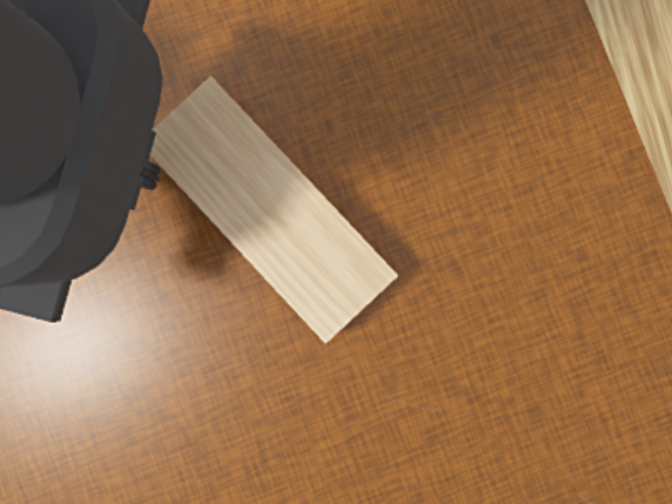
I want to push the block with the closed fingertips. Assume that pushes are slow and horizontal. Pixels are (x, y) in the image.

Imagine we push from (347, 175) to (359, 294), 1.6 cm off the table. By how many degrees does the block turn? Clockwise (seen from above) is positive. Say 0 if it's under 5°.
19
